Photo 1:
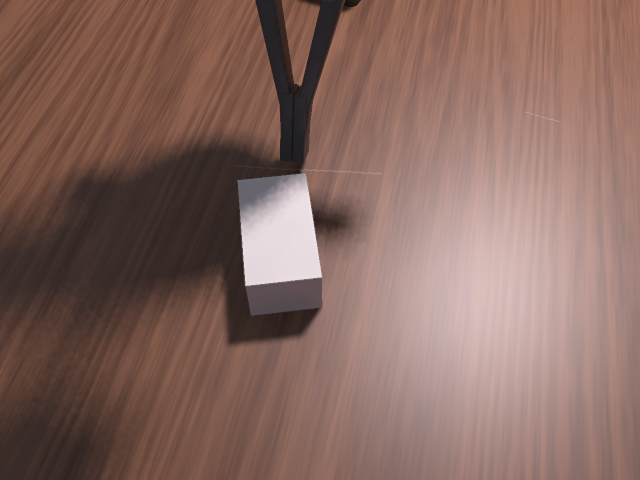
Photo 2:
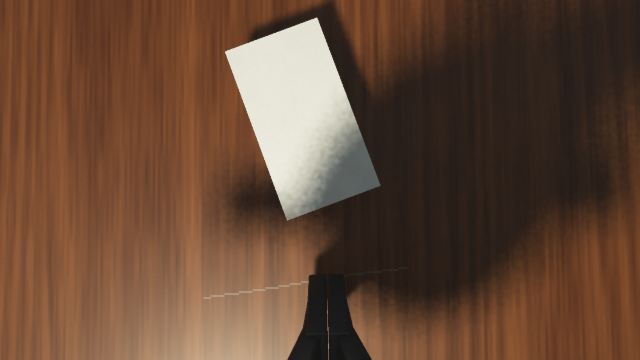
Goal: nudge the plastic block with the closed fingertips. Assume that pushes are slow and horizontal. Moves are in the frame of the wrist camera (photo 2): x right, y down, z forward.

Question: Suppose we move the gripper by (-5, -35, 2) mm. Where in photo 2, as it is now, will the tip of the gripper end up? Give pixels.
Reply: (312, 192)

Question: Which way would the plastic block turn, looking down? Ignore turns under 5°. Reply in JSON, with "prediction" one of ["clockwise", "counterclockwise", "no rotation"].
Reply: {"prediction": "no rotation"}
